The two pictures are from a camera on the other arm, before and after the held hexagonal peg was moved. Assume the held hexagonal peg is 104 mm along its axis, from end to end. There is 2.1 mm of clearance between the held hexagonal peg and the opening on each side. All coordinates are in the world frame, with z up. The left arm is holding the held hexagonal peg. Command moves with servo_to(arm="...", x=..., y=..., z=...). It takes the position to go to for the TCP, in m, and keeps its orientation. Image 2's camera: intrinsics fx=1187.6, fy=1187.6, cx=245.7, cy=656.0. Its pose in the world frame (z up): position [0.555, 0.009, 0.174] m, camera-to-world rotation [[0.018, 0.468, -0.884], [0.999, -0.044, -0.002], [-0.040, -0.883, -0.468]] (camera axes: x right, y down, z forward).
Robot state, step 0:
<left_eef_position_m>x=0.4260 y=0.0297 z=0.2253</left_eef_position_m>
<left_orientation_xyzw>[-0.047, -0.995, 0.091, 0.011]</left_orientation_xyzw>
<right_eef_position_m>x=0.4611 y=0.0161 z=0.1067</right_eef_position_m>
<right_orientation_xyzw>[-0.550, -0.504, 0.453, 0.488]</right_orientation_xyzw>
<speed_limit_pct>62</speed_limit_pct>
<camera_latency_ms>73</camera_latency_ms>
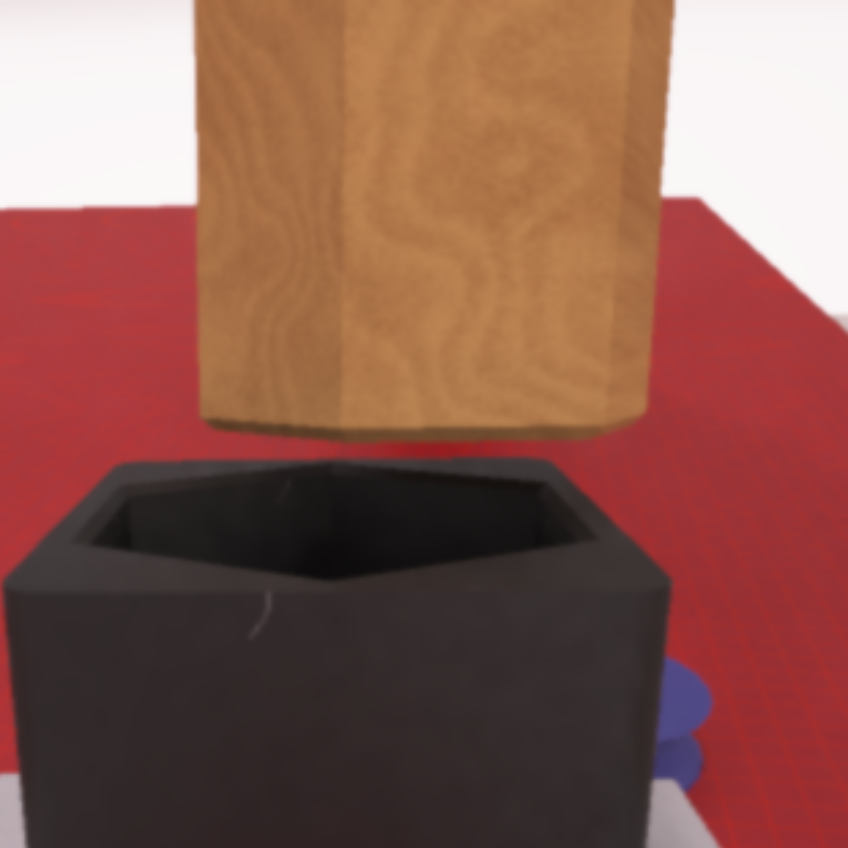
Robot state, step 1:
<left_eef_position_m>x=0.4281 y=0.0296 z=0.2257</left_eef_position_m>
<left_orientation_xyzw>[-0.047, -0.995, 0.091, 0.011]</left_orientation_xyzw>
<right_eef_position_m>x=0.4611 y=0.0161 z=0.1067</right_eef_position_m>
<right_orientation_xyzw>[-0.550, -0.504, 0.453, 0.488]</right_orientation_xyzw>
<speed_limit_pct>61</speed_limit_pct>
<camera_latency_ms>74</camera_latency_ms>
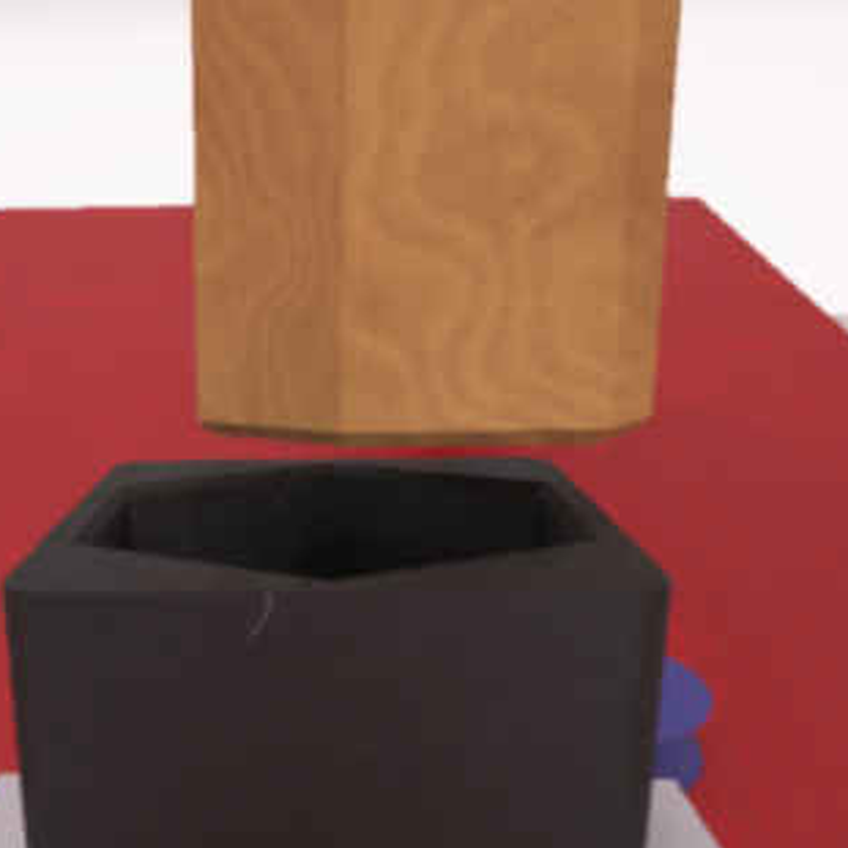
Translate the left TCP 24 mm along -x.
servo_to(arm="left", x=0.4041, y=0.0296, z=0.2257)

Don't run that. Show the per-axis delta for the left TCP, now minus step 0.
x=0.0021 y=-0.0001 z=0.0004

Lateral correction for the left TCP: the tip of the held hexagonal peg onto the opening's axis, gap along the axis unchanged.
servo_to(arm="left", x=0.4321, y=0.0205, z=0.2265)
